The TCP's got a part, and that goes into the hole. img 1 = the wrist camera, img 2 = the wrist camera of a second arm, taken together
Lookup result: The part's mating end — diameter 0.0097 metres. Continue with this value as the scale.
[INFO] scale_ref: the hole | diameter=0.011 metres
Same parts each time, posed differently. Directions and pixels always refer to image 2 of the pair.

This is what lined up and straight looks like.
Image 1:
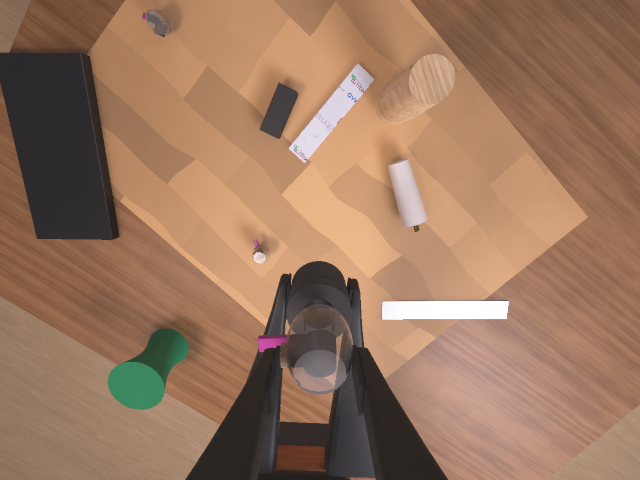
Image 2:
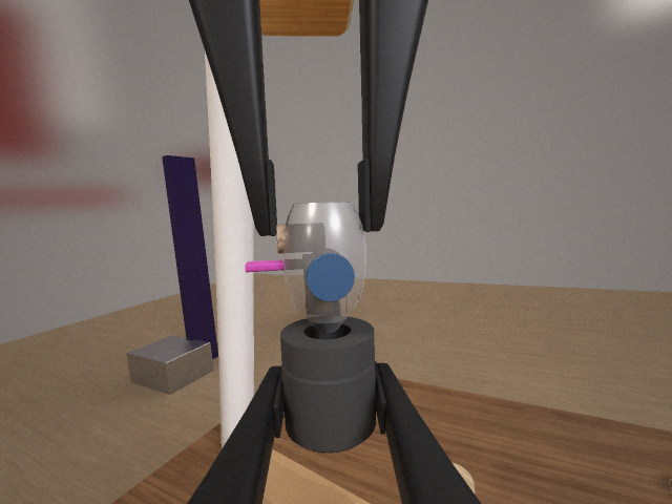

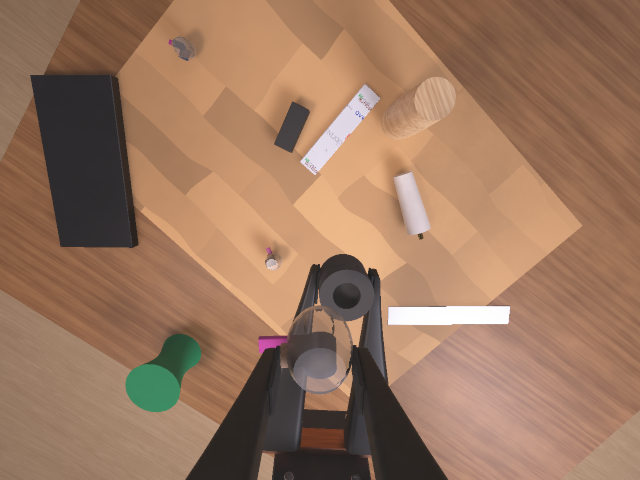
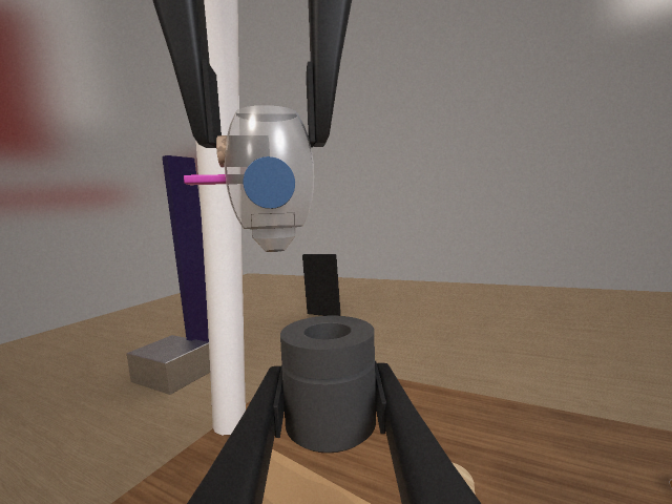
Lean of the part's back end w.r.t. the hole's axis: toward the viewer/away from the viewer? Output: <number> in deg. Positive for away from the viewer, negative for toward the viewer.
0

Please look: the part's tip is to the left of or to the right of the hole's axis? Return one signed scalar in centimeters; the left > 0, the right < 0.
+1.12

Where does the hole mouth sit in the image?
(327, 330)
